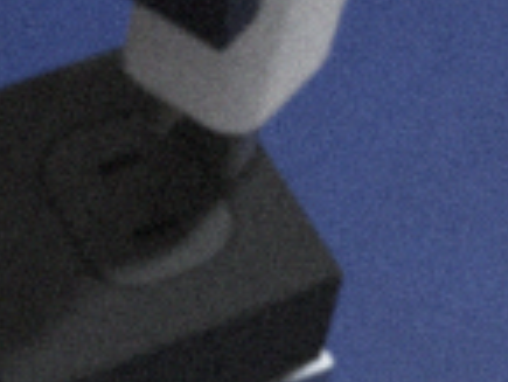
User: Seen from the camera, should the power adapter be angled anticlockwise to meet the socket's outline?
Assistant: No

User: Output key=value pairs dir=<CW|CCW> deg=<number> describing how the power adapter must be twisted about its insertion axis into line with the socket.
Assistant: dir=CW deg=28

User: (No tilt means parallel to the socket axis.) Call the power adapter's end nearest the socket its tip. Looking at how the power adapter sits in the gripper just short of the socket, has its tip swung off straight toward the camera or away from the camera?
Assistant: Its tip has swung 6° toward the camera.

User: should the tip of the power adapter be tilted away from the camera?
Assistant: yes

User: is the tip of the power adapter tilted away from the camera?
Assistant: no

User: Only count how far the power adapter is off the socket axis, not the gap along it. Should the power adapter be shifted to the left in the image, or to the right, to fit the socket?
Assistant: It should be shifted to the left.

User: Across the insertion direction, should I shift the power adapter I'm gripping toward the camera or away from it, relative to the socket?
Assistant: I should shift it toward the camera.

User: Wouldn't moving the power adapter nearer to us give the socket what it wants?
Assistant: Yes

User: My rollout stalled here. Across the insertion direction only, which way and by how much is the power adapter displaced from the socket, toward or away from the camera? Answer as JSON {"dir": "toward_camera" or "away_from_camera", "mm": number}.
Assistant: {"dir": "away_from_camera", "mm": 10}

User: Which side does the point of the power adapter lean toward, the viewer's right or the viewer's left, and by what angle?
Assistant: The viewer's left, 5°

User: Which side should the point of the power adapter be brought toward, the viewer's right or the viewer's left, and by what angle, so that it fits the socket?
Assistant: The viewer's right, 5°

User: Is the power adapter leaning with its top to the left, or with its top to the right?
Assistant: Top to the right
